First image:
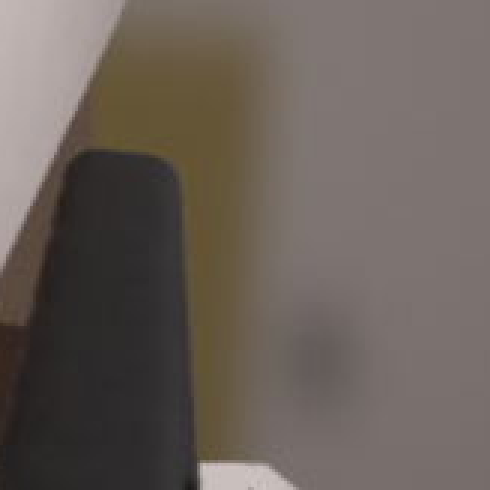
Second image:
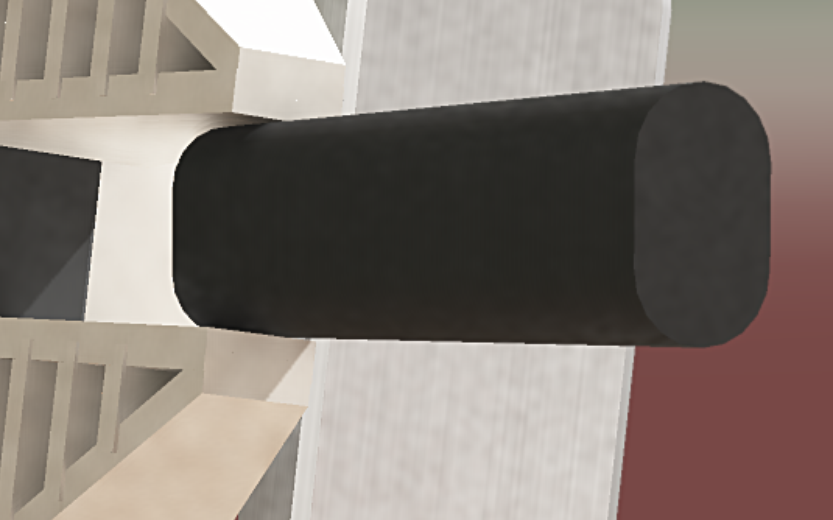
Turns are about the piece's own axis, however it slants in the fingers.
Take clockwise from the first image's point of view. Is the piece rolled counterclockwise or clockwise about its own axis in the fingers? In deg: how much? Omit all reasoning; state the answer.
Clockwise, 6.7°

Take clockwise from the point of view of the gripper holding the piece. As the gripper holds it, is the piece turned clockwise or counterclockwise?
Clockwise

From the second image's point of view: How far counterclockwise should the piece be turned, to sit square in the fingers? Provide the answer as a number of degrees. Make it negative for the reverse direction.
-6.7

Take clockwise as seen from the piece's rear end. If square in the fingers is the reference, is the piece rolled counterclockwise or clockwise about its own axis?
Clockwise
